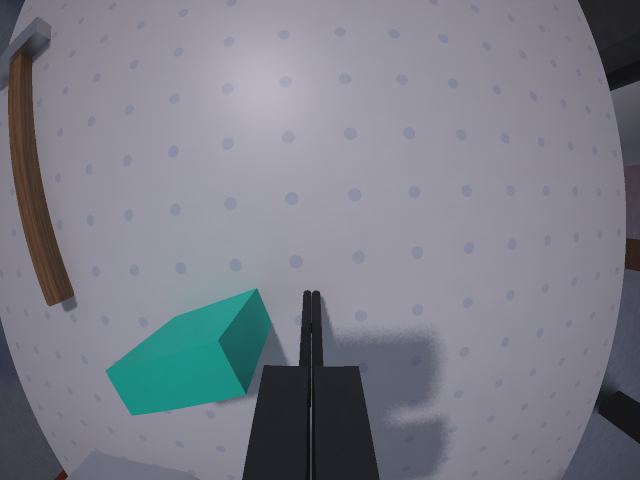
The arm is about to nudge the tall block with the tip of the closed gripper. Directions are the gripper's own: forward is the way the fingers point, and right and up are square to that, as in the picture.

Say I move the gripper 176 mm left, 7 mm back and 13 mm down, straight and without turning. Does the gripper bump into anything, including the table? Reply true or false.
true

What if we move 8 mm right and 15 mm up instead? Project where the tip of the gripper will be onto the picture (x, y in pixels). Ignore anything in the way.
[327, 276]

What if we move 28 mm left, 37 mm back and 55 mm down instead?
[256, 423]
